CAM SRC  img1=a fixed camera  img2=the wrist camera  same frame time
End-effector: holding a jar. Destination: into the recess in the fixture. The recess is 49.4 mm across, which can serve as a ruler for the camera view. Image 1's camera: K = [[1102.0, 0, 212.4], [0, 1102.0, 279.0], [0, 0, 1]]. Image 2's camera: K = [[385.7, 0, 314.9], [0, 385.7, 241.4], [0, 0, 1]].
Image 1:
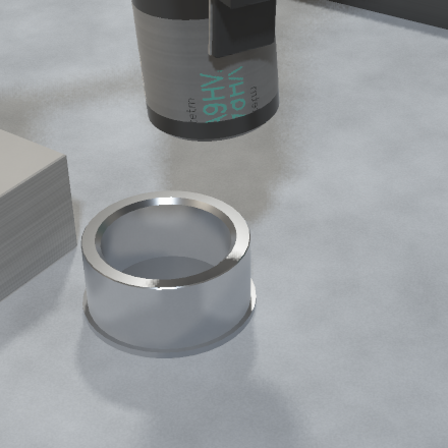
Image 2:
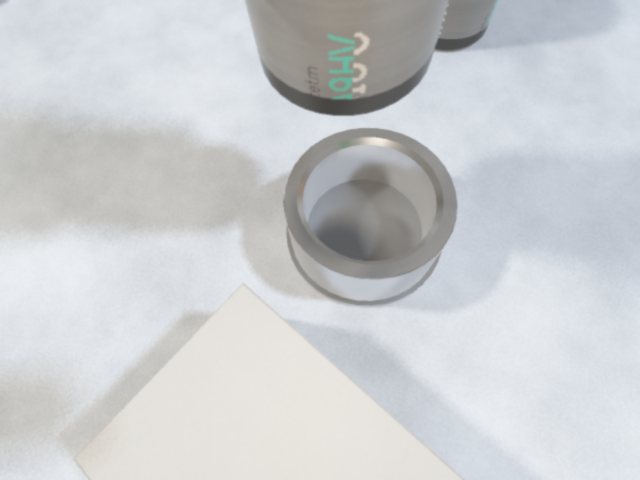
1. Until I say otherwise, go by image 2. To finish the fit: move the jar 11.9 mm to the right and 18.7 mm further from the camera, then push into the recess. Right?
No. That move goes the wrong way. Swing the jar's upper end 4° further from the camera, pivoting on its lower end. Shift the jar 11.9 mm to the right and 18.7 mm nearer to the camera. Then guide it straight in.
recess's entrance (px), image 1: (165, 236)
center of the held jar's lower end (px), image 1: (213, 111)
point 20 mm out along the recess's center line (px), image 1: (163, 191)
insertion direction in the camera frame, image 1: [0.02, 0.79, 0.61]
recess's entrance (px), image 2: (369, 196)
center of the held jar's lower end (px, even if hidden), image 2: (345, 50)
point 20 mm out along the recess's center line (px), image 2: (374, 164)
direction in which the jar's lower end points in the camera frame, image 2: [0.06, 0.34, 0.94]
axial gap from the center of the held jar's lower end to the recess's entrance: 46.4 mm
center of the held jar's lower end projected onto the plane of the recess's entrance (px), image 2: (341, 151)
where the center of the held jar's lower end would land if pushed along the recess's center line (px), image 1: (216, 218)
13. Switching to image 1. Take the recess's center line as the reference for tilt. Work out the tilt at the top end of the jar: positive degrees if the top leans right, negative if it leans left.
-4°
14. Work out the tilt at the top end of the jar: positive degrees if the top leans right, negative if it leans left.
-4°
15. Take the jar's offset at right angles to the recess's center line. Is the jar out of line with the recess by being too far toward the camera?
No
